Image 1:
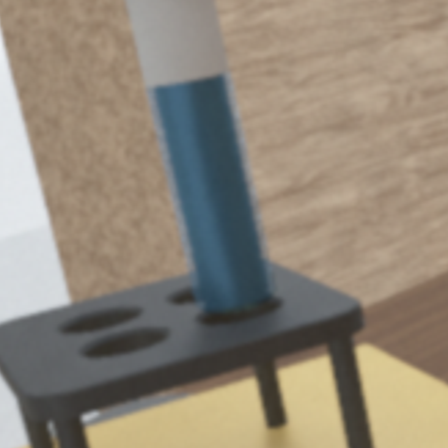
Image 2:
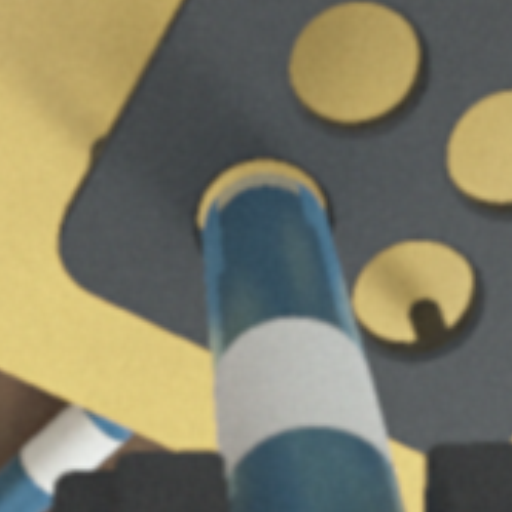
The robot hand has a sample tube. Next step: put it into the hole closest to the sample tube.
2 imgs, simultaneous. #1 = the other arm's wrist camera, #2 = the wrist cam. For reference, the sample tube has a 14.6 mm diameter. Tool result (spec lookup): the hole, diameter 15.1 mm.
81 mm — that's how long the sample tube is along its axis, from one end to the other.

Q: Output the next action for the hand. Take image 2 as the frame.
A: It's lined up and straight, so push it straight in.
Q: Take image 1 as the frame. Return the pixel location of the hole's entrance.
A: (239, 310)
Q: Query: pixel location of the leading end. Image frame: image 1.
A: (238, 302)
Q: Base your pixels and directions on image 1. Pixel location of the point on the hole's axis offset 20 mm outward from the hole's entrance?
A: (216, 203)
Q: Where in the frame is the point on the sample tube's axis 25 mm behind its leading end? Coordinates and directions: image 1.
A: (207, 167)
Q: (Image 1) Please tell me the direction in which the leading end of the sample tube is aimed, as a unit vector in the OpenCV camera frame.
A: [0.16, 0.94, 0.31]
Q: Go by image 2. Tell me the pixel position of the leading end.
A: (264, 228)
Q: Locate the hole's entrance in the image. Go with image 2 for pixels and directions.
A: (263, 223)
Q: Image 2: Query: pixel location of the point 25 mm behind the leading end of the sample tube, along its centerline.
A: (279, 318)
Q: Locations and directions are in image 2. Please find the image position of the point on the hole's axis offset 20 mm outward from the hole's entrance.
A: (274, 292)
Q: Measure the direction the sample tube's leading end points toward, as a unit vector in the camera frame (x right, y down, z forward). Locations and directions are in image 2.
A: [-0.04, -0.40, 0.92]
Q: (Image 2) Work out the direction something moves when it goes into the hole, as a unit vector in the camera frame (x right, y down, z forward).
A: [-0.04, -0.40, 0.92]
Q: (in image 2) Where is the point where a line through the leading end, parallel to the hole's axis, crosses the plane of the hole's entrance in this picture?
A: (263, 224)
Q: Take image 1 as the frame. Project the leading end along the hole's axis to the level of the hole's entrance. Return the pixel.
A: (239, 310)
